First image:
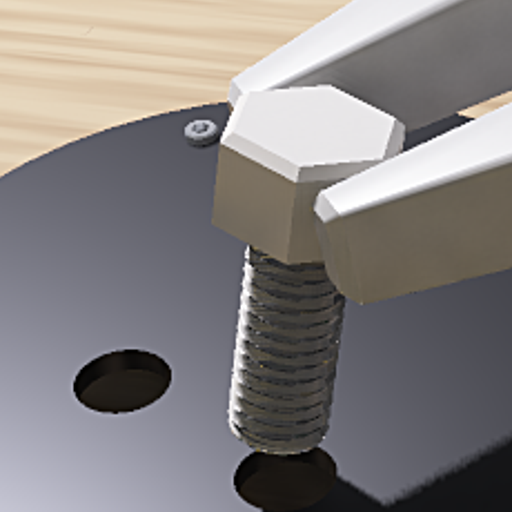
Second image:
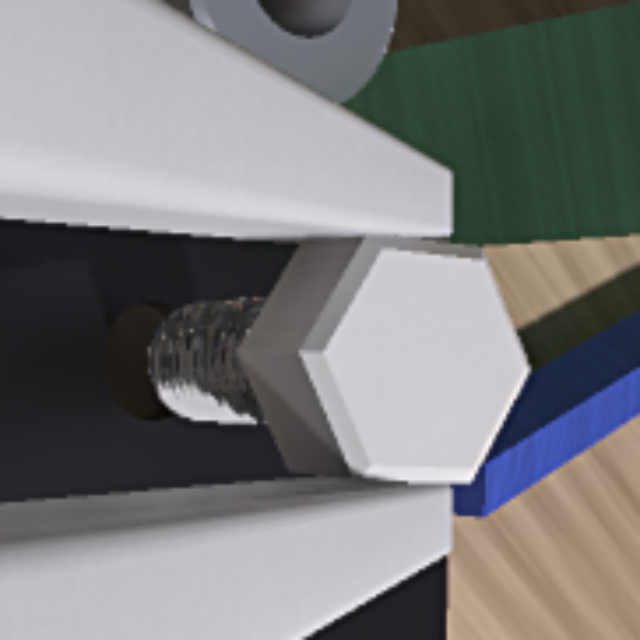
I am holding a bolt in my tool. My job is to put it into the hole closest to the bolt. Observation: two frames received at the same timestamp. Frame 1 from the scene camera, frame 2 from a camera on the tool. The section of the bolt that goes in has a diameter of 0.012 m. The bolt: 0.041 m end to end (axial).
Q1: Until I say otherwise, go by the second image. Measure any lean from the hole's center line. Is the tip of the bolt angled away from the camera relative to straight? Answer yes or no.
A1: yes
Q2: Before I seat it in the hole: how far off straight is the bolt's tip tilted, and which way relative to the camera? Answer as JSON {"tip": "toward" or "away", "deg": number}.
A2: {"tip": "away", "deg": 13}
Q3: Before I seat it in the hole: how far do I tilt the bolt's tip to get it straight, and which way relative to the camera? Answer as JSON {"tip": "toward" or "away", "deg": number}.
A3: {"tip": "toward", "deg": 13}
